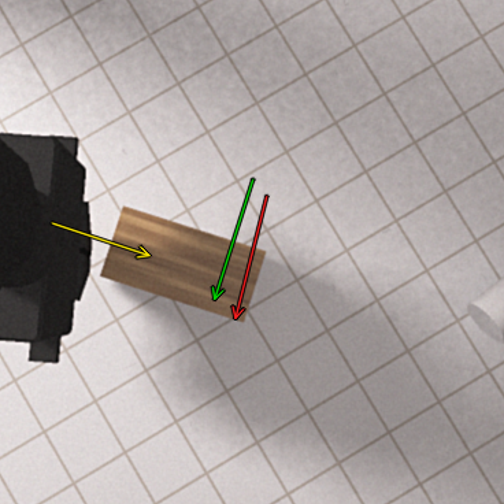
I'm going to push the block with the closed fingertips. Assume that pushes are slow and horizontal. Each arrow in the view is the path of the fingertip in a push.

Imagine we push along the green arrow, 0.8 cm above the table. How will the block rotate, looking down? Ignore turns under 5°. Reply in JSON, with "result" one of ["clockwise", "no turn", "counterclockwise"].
{"result": "clockwise"}

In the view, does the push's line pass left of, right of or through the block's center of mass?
Right of it

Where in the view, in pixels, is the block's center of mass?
(184, 265)

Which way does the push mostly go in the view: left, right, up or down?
down

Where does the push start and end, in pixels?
From (253, 179) to (214, 299)
